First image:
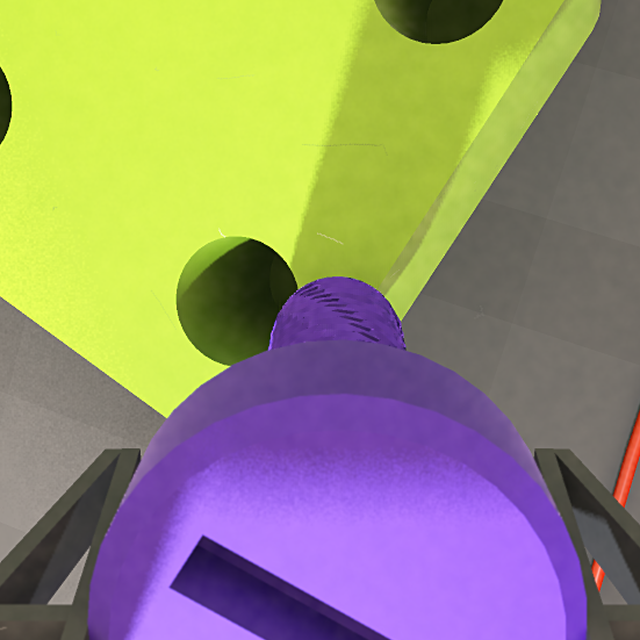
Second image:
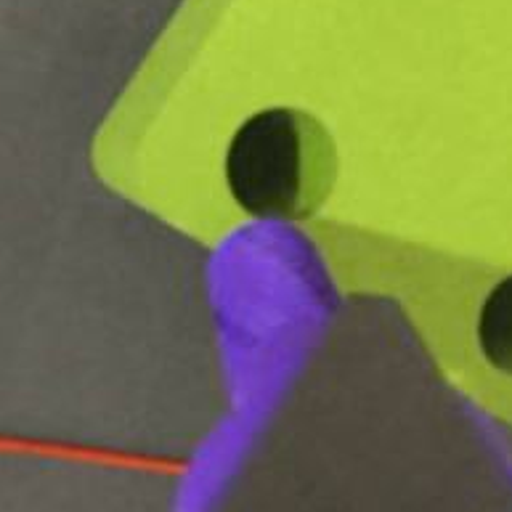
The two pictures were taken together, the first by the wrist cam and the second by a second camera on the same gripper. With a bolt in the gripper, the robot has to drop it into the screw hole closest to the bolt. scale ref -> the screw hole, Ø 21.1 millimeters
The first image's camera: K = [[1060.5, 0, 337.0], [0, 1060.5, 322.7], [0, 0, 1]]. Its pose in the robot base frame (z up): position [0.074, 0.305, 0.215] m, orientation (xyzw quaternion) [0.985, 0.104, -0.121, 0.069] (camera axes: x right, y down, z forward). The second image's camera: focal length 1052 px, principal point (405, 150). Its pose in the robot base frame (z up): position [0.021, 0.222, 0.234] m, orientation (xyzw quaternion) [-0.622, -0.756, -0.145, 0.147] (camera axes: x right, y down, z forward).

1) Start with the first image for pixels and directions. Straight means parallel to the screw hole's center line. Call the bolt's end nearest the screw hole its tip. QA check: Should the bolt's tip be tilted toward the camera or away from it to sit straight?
The tip should be tilted 11° toward the camera.
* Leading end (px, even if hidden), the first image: (337, 337)
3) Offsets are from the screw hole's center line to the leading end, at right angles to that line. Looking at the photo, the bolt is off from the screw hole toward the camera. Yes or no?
Yes
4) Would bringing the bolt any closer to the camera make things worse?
Yes
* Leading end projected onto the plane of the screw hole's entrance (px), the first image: (344, 333)
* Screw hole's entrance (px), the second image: (283, 165)
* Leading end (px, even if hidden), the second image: (265, 270)
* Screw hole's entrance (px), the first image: (236, 302)
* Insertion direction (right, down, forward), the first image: [0.25, -0.11, 0.96]
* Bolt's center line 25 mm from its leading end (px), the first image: (337, 388)
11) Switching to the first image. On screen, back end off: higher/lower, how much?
Lower, 13°
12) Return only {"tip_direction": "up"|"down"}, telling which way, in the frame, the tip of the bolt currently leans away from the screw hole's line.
{"tip_direction": "up"}
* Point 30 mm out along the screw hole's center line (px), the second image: (342, 175)
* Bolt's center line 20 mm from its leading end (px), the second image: (282, 321)
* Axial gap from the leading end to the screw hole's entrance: 4.4 mm
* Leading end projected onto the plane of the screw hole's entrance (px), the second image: (258, 266)
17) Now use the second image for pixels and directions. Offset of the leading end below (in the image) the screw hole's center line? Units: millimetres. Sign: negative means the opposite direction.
18.3
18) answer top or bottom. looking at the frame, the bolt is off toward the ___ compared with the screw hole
bottom
